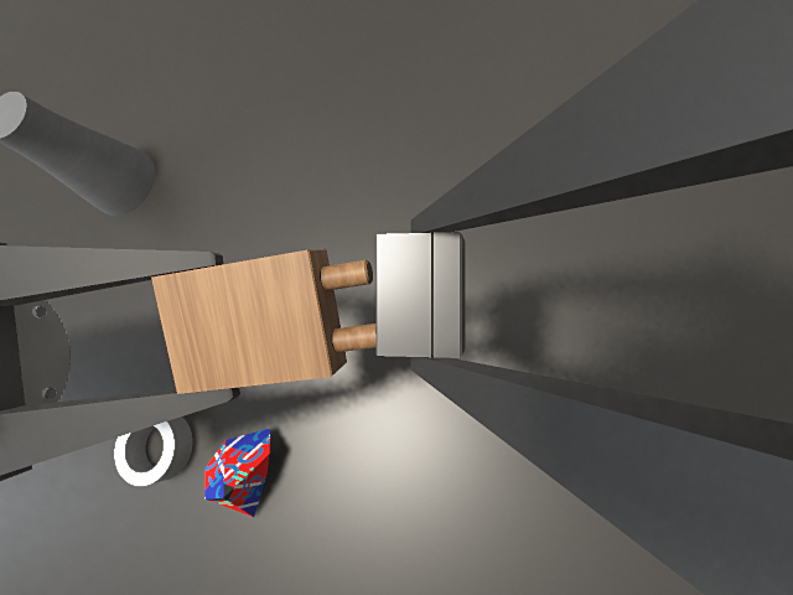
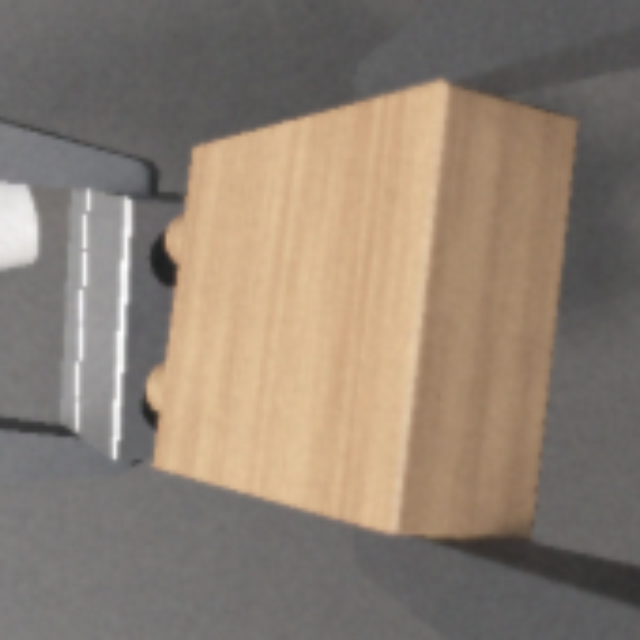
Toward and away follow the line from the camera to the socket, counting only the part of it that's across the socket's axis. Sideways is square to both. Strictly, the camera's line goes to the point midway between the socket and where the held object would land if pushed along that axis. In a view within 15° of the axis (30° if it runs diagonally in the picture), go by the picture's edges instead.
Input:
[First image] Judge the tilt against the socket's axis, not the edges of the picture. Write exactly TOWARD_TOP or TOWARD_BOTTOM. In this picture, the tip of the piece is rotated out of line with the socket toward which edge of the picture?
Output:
TOWARD_TOP
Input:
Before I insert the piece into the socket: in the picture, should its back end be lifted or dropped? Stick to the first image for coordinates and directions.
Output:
Lifted
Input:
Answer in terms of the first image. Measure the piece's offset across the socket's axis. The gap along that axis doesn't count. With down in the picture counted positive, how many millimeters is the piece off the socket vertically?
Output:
2 mm
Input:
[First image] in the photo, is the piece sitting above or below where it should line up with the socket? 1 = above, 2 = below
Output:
2
